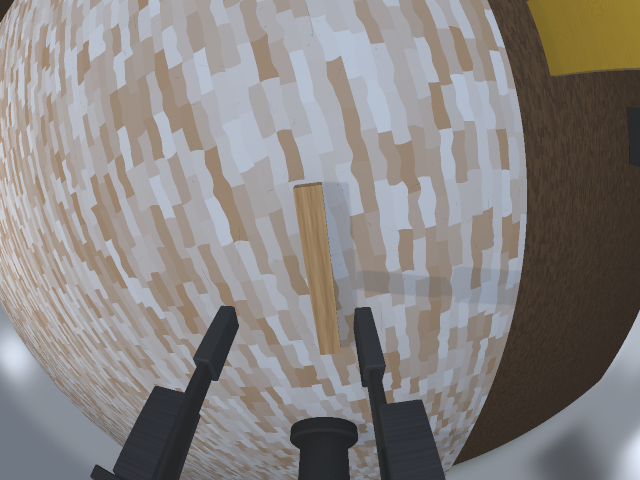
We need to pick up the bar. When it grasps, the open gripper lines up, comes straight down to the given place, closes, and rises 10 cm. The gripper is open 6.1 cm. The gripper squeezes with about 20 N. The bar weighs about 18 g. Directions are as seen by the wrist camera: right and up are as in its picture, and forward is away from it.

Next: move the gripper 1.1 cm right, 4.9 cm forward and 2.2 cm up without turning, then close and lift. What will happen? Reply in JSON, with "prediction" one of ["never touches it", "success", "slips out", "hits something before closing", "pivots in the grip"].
{"prediction": "success"}

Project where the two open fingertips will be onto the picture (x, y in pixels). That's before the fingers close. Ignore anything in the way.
(272, 266) and (360, 266)

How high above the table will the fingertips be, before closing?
0.5 cm

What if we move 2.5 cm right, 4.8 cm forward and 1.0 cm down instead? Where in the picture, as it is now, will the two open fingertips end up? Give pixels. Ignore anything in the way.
(293, 311) and (379, 309)

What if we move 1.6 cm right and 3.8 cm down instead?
(271, 380) and (380, 379)

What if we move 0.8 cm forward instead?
(241, 312) and (351, 314)

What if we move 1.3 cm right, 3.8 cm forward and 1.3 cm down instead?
(274, 319) and (364, 318)

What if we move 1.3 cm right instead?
(261, 318) and (379, 317)

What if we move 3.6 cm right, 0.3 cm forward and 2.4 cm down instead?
(306, 358) and (414, 352)

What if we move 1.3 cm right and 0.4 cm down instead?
(261, 326) and (378, 325)
